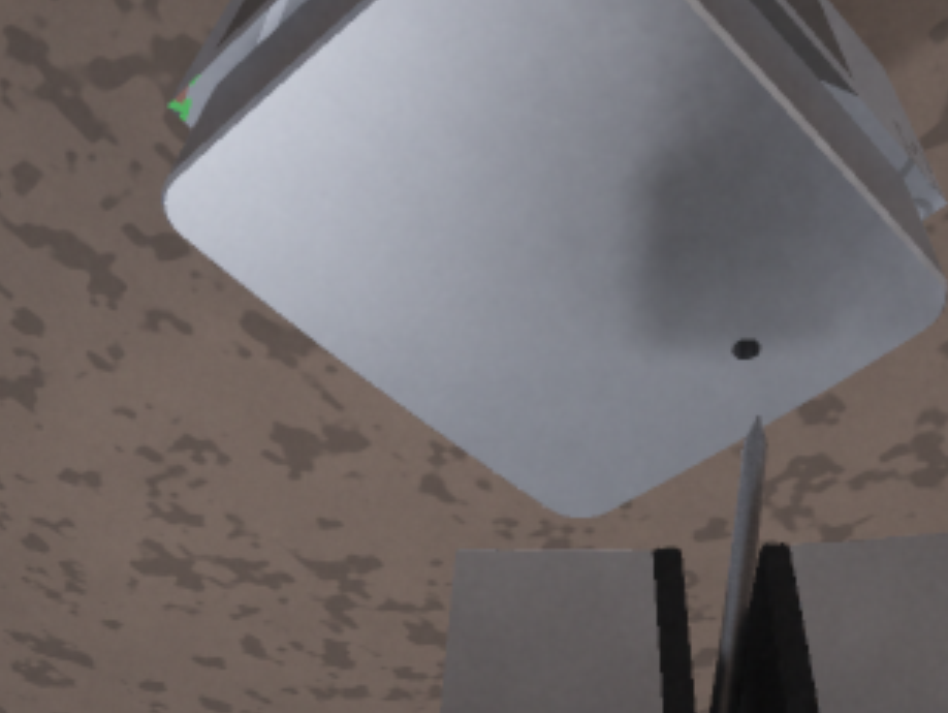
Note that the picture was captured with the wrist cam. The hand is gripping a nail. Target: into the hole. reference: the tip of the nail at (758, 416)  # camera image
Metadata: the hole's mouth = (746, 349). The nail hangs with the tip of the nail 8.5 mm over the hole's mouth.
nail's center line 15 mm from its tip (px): (743, 560)
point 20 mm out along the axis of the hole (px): (775, 520)
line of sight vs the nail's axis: 50 deg
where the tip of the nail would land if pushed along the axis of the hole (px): (746, 349)
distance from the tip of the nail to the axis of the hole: 0.0 mm
